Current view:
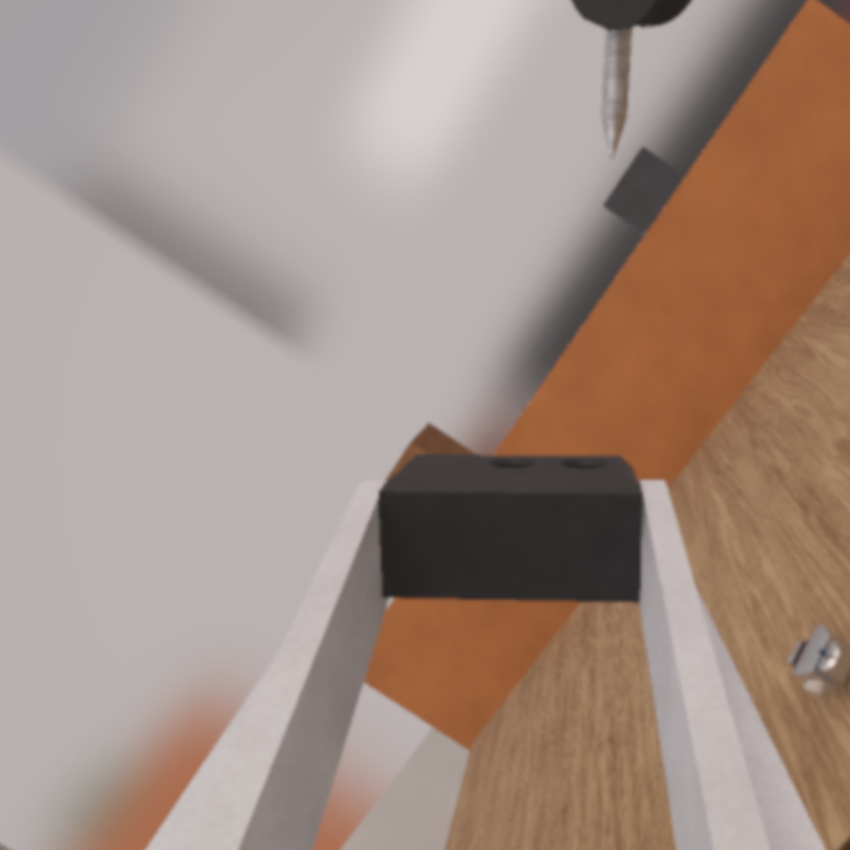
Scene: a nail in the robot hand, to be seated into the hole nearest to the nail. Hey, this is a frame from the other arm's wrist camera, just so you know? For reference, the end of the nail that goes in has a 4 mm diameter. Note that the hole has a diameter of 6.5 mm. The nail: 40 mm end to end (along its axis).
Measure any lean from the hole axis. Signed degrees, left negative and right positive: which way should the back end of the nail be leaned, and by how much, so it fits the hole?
-3°

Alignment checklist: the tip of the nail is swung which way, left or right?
left

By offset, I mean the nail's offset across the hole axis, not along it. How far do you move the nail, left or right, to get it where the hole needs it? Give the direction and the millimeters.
4 mm left

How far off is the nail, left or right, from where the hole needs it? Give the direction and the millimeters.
4 mm right

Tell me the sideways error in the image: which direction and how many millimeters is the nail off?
Right, 4 mm
